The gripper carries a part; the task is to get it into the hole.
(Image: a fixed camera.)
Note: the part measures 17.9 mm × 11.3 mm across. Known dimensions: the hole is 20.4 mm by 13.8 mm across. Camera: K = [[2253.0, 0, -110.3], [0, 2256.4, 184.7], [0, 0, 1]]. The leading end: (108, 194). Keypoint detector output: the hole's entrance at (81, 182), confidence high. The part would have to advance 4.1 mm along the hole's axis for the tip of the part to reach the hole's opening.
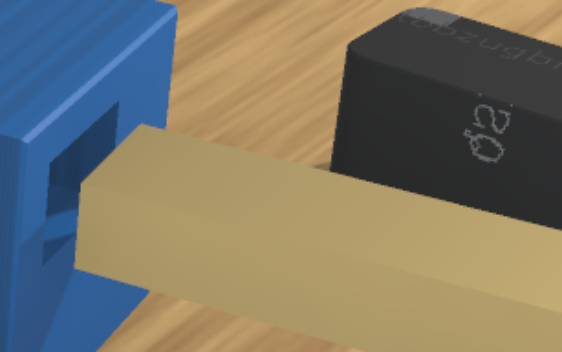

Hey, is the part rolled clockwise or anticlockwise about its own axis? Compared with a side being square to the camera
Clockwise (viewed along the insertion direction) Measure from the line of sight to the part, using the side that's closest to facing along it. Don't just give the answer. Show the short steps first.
Across its leading end, its midline runs from (104, 236) to (111, 152)
Square to the camera, that would run from (95, 240) to (120, 149)
So it's rolled about 30° anticlockwise
Final answer: Anticlockwise
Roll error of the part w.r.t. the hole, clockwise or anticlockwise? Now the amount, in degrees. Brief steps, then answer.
Across its leading end, its midline runs from (104, 236) to (111, 152)
Matched to the hole, that would run from (104, 236) to (112, 152)
So it's rolled about 1° anticlockwise
Final answer: Anticlockwise, 1°
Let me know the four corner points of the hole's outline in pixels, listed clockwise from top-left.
(49, 162), (119, 99), (110, 199), (41, 267)
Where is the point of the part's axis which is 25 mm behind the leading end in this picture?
(308, 249)
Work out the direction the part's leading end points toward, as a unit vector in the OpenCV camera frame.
[-0.88, -0.25, 0.41]
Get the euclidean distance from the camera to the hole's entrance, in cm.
27.2 cm
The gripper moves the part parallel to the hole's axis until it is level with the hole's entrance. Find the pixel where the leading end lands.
(76, 186)
